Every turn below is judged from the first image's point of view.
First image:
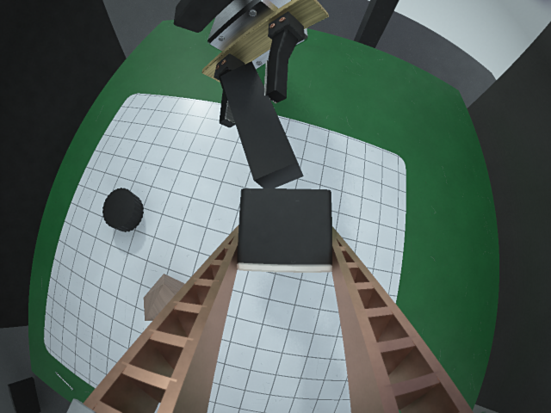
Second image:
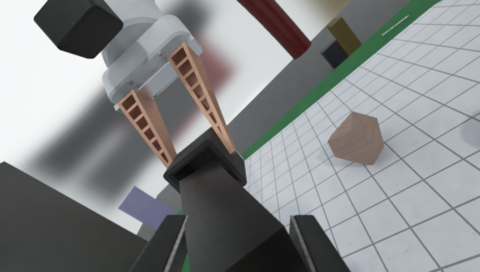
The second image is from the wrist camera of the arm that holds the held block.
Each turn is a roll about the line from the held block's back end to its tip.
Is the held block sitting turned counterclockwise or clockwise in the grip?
Clockwise

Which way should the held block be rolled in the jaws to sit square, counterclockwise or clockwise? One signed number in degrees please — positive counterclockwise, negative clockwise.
+28.6
